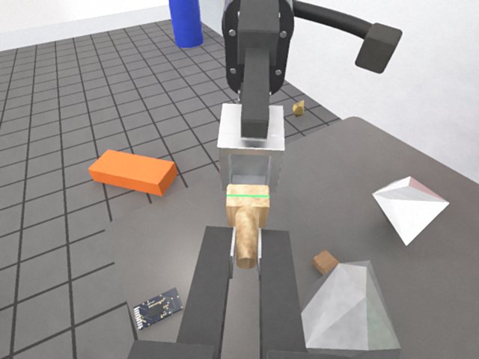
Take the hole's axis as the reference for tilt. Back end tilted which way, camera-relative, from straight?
Away from the camera.
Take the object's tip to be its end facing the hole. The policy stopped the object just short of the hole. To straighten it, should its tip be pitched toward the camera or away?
Its tip should be pitched away from the camera.
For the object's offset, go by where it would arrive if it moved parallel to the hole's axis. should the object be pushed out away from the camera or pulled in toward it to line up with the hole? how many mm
pushed out away from the camera, 6.6 mm
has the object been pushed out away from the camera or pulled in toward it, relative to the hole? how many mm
pulled in toward the camera, 6.6 mm
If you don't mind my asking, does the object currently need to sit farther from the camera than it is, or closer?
farther
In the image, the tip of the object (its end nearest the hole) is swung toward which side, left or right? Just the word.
left
